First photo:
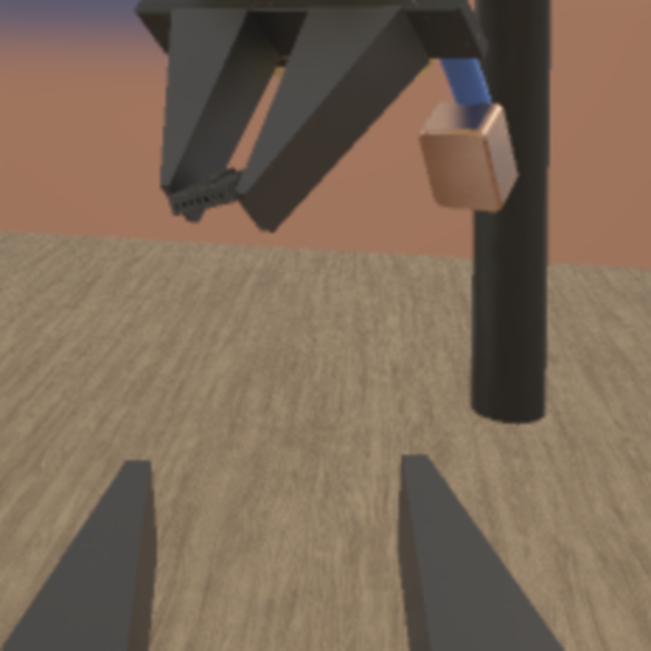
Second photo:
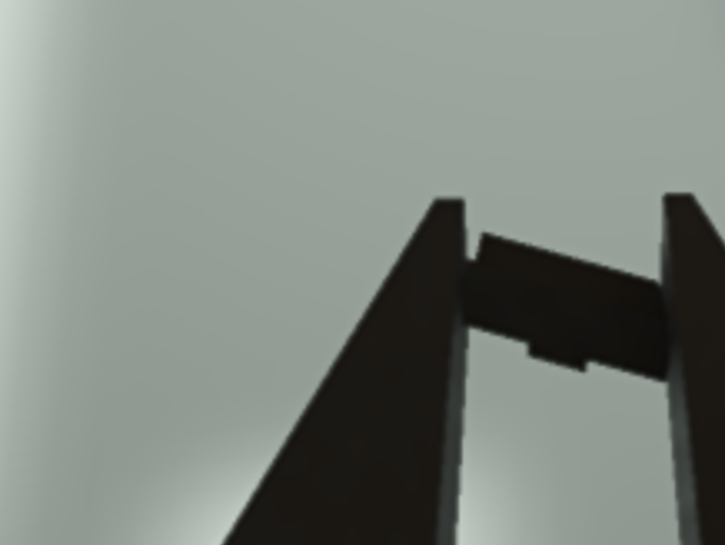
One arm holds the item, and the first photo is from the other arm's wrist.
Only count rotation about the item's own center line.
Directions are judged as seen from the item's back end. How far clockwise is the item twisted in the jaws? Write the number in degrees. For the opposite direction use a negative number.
15.5
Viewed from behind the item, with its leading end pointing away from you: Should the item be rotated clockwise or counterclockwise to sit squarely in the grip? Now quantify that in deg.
counterclockwise, 15.5°
